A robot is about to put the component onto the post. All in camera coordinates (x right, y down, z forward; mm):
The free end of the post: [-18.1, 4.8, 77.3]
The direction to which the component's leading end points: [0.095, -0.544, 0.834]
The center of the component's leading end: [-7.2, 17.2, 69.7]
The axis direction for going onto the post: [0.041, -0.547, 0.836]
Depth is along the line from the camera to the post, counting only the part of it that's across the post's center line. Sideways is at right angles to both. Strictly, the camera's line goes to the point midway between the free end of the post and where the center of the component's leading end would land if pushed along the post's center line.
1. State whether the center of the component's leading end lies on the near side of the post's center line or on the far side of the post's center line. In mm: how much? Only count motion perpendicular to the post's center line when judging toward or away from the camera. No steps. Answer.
Far side, 2.6 mm
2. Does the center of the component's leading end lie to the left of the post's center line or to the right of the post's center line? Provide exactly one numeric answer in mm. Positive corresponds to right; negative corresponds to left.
12.7
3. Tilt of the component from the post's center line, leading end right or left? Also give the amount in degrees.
Right, 3°
